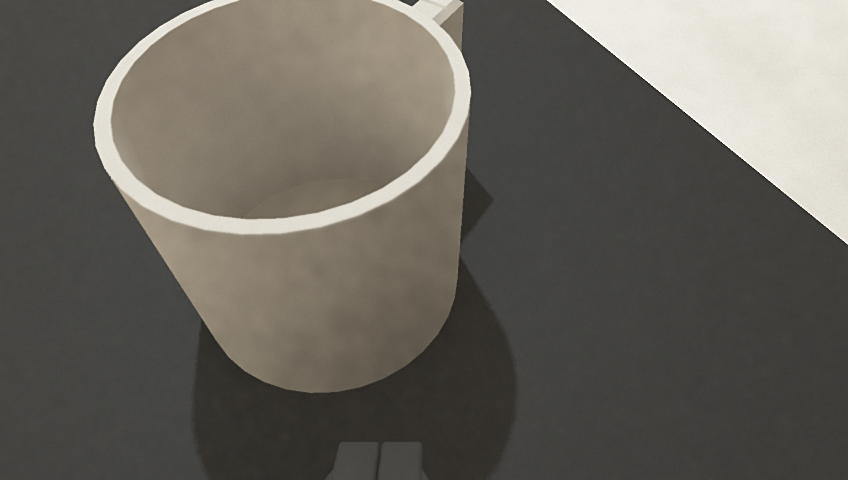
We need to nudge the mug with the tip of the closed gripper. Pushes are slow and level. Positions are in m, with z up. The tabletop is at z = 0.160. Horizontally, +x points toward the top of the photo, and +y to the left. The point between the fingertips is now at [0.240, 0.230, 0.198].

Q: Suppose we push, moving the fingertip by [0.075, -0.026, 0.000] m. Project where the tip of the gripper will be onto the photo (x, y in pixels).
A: [482, 188]

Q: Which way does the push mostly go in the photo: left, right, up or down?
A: up

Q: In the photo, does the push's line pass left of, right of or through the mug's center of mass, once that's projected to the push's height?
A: Right of it

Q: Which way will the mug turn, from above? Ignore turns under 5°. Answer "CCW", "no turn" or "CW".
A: CCW
